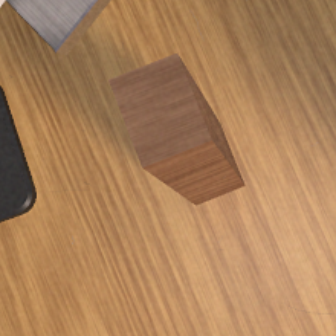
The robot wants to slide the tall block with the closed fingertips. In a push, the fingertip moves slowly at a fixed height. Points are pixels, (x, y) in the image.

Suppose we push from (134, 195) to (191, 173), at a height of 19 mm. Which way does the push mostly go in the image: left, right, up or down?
right

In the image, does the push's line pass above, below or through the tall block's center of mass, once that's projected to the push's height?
Below it

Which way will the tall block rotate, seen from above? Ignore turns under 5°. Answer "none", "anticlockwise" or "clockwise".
anticlockwise
